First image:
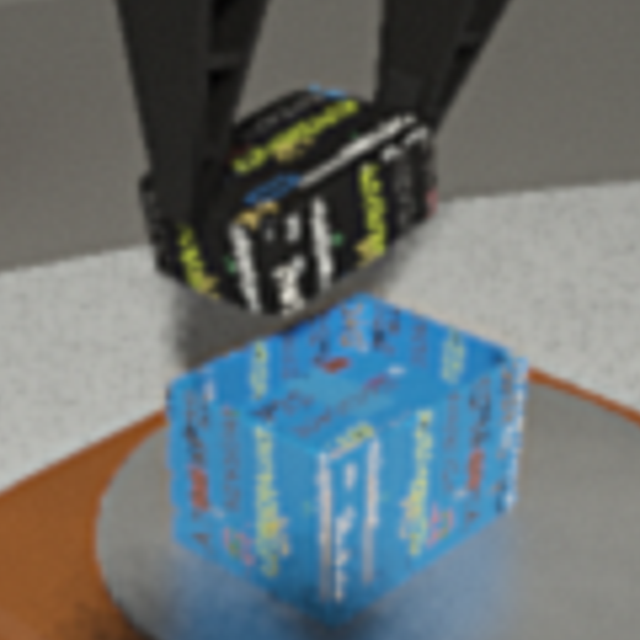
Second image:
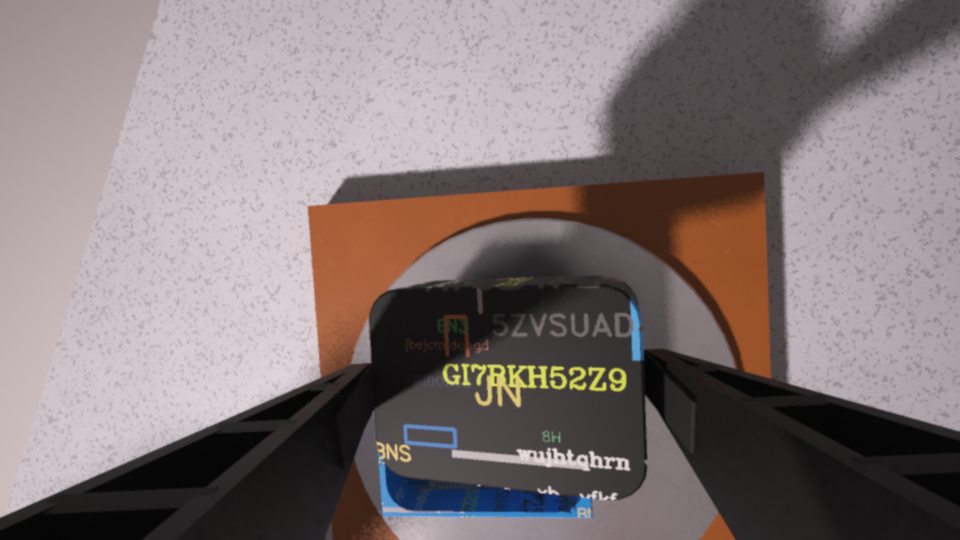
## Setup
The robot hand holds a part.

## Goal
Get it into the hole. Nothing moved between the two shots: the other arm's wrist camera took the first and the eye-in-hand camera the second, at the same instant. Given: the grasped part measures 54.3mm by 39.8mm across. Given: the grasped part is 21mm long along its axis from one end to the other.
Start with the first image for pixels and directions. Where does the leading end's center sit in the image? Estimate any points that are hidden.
(298, 236)
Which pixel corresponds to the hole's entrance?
(350, 367)
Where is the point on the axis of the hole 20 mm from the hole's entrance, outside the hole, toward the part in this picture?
(352, 275)
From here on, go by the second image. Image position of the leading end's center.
(519, 361)
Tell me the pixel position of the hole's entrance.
(480, 439)
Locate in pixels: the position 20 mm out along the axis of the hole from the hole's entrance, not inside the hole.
(470, 474)
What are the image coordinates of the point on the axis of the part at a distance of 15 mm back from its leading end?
(503, 380)
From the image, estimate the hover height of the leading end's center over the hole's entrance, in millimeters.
17.6
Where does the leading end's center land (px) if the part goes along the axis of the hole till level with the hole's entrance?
(521, 345)
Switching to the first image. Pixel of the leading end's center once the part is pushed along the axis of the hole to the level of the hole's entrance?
(298, 310)
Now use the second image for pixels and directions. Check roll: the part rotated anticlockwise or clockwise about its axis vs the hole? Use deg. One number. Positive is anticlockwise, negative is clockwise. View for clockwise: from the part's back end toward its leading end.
-0.4
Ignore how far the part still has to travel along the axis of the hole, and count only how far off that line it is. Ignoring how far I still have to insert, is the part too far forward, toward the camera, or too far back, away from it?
It's too far forward.
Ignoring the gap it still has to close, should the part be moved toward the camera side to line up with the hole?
No
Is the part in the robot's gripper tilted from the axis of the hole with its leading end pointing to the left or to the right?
Right
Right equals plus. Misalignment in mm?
5.5 mm
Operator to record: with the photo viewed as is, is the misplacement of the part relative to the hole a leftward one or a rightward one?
Rightward
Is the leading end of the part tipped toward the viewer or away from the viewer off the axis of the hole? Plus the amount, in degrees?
3.1° toward
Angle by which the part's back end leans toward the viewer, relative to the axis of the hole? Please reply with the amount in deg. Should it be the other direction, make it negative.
-3.1
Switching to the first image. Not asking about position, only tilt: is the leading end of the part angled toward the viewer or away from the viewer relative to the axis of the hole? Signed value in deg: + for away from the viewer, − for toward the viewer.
8.3
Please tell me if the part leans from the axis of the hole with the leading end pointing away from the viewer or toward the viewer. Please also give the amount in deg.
8.3° away
